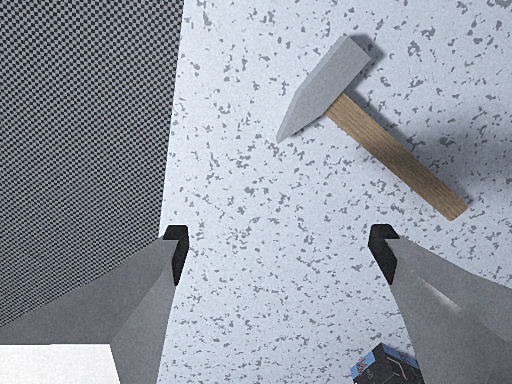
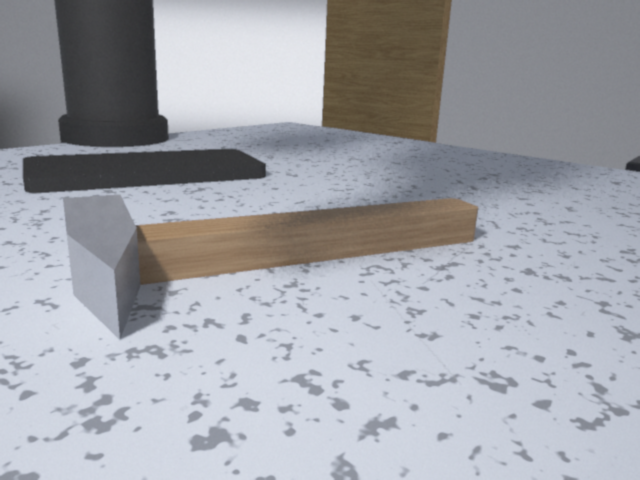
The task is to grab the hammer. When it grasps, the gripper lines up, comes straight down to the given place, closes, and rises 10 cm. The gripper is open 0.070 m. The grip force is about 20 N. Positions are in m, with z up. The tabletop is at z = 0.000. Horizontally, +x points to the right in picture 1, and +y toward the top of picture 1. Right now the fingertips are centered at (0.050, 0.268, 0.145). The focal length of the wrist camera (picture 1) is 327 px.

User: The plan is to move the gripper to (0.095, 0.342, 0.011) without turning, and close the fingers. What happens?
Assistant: It slips out as the fingers close.

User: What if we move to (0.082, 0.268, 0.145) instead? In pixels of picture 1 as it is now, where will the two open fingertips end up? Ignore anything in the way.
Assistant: (271, 235) and (450, 234)

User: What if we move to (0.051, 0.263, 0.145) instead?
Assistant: (191, 248) and (367, 247)

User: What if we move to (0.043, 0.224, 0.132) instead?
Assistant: (186, 300) and (331, 299)

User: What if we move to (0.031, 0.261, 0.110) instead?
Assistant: (164, 210) and (306, 209)

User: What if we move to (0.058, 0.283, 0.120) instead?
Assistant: (215, 177) and (374, 176)

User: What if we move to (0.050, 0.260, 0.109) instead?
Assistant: (203, 210) and (344, 209)

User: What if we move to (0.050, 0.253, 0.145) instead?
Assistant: (192, 267) and (363, 266)

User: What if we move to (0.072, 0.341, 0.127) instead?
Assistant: (242, 29) and (446, 29)
